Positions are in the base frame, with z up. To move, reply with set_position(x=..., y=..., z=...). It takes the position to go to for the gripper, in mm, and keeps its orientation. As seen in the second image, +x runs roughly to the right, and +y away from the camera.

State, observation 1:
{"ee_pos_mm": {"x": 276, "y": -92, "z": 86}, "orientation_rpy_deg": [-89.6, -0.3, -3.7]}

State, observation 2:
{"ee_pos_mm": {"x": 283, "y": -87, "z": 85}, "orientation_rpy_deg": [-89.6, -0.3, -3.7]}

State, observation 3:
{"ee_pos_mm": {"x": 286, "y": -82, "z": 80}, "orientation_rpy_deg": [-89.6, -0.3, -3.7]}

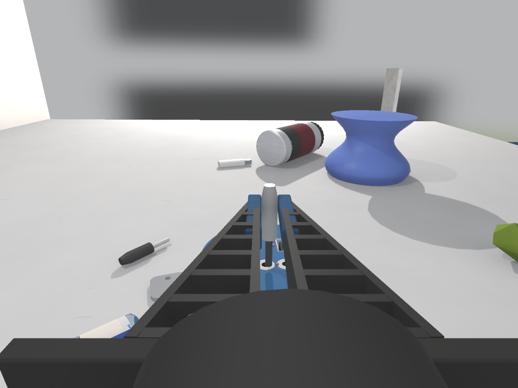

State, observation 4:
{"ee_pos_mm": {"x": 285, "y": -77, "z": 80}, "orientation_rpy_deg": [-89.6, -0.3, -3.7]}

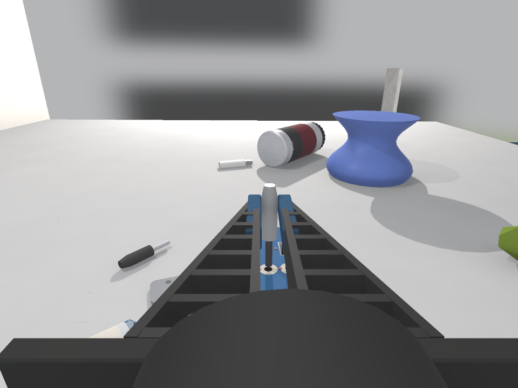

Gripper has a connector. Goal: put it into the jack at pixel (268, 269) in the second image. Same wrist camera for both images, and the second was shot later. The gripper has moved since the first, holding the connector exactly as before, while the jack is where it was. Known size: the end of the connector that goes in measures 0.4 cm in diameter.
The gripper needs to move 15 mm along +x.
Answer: set_position(x=300, y=-77, z=80)
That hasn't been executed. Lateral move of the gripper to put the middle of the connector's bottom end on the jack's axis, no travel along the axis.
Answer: set_position(x=285, y=-77, z=80)
